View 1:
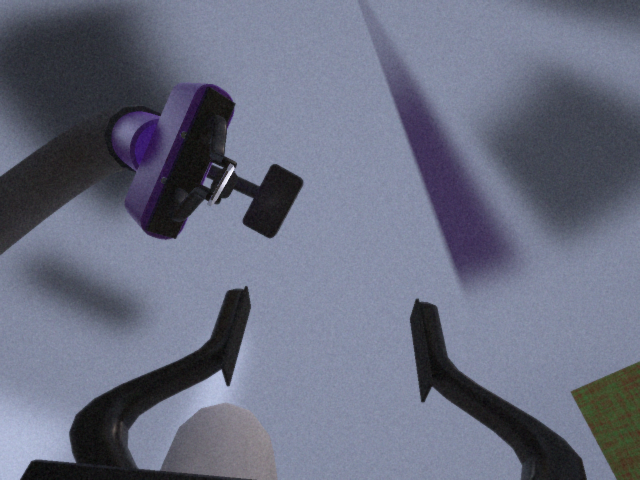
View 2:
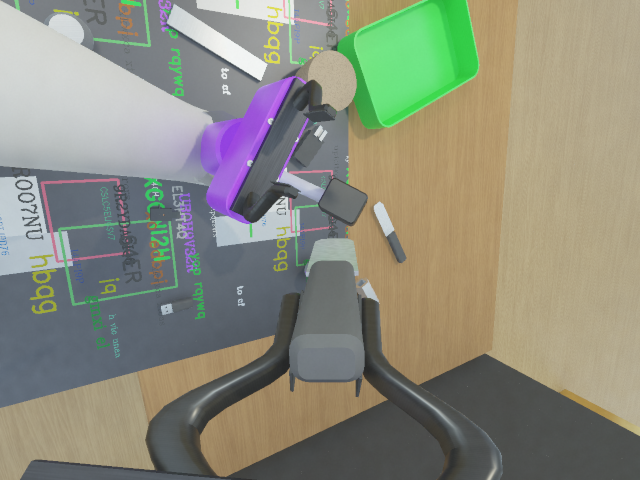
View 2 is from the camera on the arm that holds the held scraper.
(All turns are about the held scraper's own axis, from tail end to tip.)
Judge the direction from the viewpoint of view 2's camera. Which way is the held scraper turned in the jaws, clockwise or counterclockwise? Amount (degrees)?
counterclockwise, 5.2°

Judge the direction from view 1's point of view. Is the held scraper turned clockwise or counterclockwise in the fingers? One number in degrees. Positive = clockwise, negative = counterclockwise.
+5.2

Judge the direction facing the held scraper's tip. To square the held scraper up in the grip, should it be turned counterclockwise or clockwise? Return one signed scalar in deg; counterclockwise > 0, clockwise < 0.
+5.2

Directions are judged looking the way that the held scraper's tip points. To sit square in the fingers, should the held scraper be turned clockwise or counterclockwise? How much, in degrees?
clockwise, 5.2°
